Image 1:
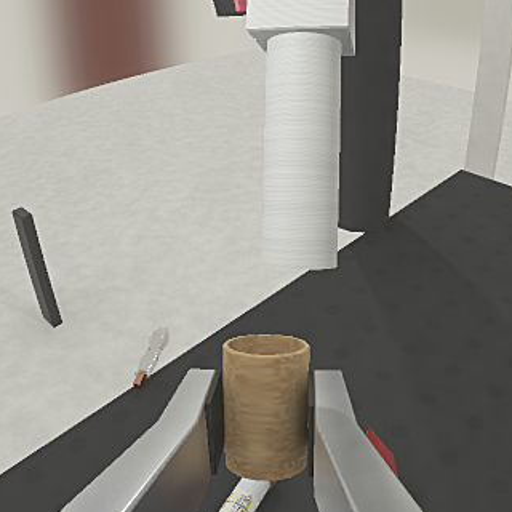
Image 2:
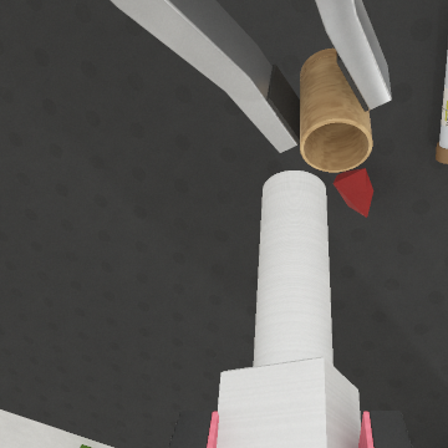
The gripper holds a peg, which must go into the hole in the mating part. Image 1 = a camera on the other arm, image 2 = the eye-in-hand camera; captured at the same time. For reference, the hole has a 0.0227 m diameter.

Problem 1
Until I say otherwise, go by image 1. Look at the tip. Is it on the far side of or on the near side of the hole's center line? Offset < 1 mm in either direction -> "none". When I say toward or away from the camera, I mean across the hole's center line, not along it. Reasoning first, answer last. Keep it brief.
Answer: Image 1: tip at (299, 265), hole at (266, 344)
Image 2: tip at (294, 192), hole at (336, 148)
Let g be the gap along the axis, d the offset away from image 1's camera, and s the offset to the right in image 1
s ≈ 8.8 mm
In image 1 it looks 20.7 mm out along the axis: 0.97 g + 0.25 d - 0.01 s = 20.7
In image 2 it looks -13.7 mm across the axis (right is positive): 0.46 d - 0.89 s = -13.7
Solving: g = 24.7 mm, d = -12.8 mm
Answer: near side

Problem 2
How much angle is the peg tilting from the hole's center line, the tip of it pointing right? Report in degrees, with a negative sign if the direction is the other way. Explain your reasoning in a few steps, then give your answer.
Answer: Tip at (299, 265)
50 mm back along its center line: (303, 75)
If it were straight, that would be at (303, 75)
The difference has a component of 0.0 px left
At about 3.81 px/mm, that's 0.0 / 3.81 = 0.0 mm
Its back end leans asin(0.0 / 50) = 0° that way
Answer: 0

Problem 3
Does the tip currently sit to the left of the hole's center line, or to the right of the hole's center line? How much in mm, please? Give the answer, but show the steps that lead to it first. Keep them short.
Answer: Tip at (299, 265), hole at (266, 344)
Gap along the axis ≈ 24.8 mm
Pushed straight in, it lands at (297, 356)
Its miss has a component of 31.2 px right
Scale that way ≈ 3.56 px/mm
Offset = 31.2 / 3.56 = 8.8 mm
Answer: right, 8.8 mm
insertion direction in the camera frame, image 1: [-0.02, 0.99, 0.12]
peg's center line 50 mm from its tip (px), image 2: (293, 344)
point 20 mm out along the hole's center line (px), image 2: (338, 192)
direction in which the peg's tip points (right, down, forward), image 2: [0.00, -0.85, 0.53]
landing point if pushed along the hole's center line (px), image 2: (294, 135)

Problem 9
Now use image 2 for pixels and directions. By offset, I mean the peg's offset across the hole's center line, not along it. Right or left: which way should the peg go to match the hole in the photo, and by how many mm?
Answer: Right, 14.1 mm
